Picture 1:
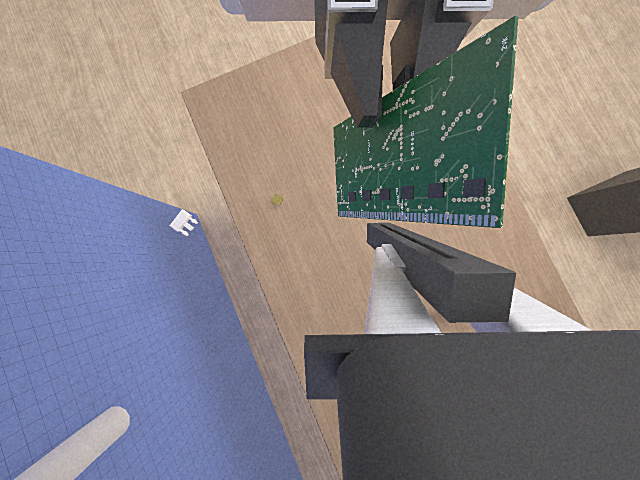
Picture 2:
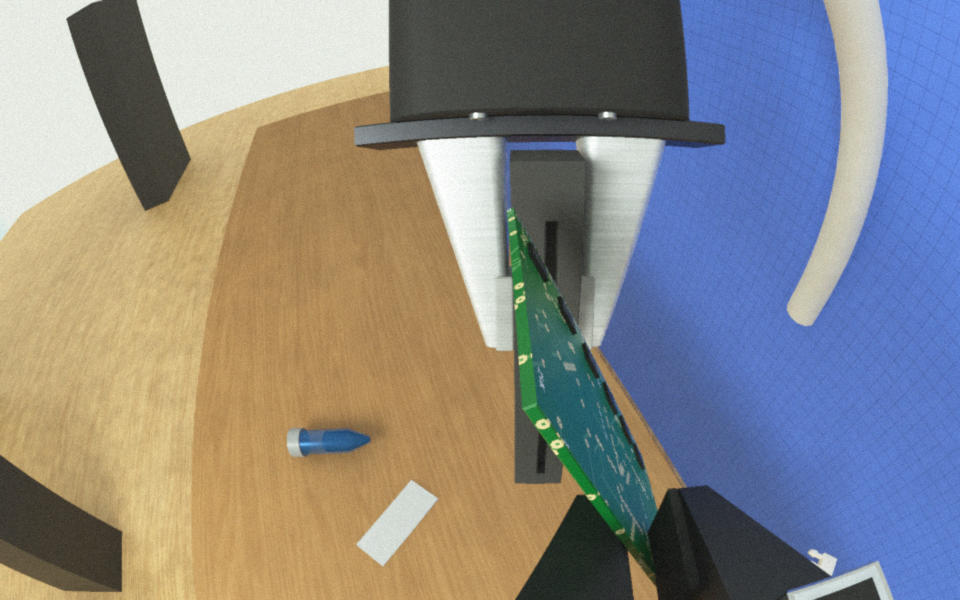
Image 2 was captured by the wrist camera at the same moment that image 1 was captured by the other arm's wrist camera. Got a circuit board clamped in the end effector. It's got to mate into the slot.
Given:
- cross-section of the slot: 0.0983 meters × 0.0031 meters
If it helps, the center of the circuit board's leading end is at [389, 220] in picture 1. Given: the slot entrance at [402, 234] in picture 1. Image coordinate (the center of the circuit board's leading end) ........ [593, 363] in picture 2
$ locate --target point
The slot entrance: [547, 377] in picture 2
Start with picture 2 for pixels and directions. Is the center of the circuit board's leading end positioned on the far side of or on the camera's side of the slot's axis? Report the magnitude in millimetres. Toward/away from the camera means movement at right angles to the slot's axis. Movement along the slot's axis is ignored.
camera's side, 11 mm

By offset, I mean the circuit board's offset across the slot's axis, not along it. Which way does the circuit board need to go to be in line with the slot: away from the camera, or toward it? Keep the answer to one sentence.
It needs to go away from the camera.

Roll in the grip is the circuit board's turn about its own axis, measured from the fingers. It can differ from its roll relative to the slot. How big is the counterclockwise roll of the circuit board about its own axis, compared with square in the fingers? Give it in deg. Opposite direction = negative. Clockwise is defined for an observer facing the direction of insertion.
27

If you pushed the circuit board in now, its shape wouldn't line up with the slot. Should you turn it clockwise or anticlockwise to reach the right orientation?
Turn it clockwise.

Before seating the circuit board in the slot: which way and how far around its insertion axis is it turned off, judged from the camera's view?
counterclockwise 27°

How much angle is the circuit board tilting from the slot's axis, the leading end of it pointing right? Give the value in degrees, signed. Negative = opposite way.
-3

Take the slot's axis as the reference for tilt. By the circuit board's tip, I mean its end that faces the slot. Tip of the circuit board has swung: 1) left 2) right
1

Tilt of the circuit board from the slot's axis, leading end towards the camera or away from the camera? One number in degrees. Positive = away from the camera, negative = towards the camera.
-1

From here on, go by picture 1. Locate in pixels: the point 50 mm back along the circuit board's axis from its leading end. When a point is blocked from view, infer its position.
[388, 112]

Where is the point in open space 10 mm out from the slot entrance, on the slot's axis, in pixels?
[403, 216]

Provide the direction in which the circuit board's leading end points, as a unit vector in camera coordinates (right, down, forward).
[0.07, 0.98, 0.18]

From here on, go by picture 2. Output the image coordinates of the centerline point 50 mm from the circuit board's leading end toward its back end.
[636, 530]

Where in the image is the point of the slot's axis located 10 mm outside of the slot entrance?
[548, 400]

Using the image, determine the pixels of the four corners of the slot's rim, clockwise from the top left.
[546, 226], [558, 226], [545, 472], [537, 472]

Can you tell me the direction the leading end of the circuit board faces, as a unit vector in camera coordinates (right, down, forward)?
[0.03, -0.52, 0.86]

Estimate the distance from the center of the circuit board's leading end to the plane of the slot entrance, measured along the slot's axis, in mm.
10 mm

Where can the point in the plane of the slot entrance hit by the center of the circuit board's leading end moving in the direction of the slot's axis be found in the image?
[589, 341]

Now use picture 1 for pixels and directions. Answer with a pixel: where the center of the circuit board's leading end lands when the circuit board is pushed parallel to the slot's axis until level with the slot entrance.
[388, 239]

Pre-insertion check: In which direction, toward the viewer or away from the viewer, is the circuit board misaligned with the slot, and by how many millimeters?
Toward the viewer, 16 mm

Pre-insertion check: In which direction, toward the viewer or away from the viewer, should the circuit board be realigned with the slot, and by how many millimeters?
Away from the viewer, 16 mm
